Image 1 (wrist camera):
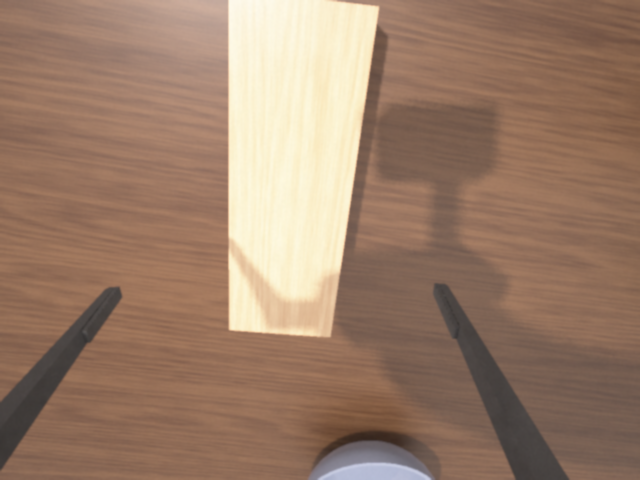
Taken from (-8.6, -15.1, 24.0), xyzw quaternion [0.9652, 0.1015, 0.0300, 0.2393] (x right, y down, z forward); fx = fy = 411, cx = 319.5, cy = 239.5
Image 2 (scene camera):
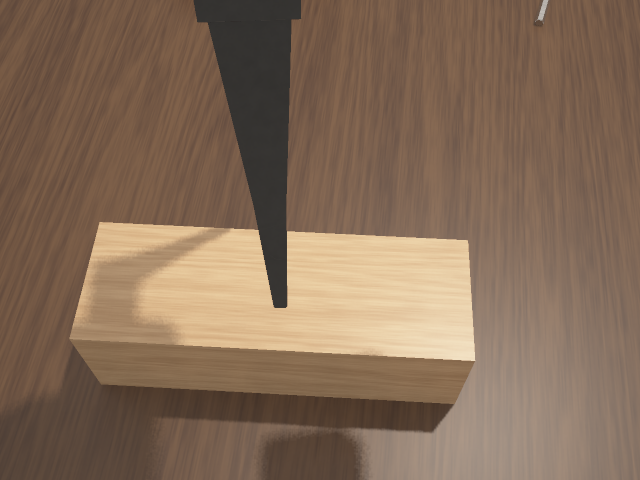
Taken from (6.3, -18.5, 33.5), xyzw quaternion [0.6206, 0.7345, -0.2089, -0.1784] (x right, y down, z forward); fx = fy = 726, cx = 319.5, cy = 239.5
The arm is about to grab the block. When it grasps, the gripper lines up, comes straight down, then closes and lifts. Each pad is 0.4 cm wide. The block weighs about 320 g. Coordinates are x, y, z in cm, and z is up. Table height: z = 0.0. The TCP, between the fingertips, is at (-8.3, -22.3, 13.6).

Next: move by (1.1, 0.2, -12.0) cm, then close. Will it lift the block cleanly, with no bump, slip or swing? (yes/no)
yes

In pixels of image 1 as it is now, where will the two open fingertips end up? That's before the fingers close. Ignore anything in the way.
(231, 168) and (400, 167)

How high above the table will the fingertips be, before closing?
1.7 cm
